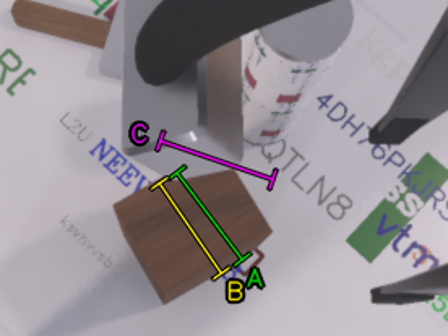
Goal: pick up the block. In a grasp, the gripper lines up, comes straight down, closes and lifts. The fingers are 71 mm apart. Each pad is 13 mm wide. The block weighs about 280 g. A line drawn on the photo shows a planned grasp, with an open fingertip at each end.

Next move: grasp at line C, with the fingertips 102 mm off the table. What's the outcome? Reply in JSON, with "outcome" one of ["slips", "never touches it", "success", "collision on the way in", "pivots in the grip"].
{"outcome": "never touches it"}
